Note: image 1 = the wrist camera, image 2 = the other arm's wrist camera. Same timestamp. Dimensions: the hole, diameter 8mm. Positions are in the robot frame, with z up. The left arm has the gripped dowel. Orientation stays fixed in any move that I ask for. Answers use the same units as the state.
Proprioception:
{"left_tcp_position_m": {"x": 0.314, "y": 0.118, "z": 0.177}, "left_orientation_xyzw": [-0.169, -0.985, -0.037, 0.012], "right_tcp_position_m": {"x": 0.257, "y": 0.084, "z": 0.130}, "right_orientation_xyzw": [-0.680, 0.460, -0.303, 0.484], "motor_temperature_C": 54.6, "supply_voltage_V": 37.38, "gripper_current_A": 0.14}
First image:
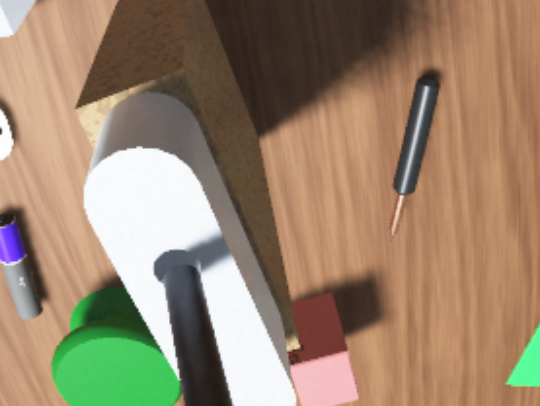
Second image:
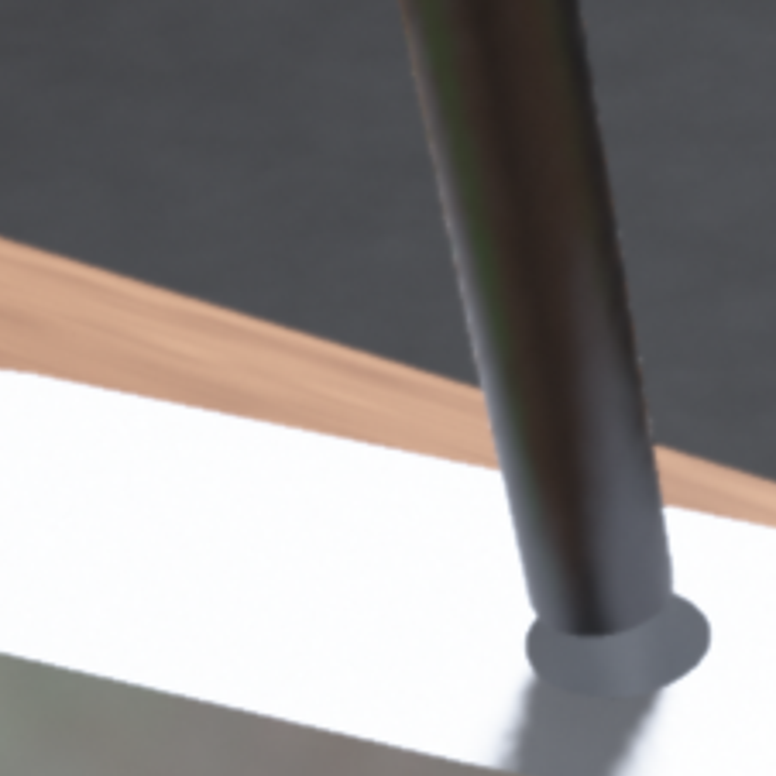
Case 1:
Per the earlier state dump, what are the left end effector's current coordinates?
{"x": 0.314, "y": 0.118, "z": 0.177}
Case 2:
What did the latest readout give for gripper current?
0.14 A
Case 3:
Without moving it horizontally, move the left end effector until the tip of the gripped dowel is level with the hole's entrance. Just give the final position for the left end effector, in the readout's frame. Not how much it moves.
{"x": 0.314, "y": 0.118, "z": 0.174}
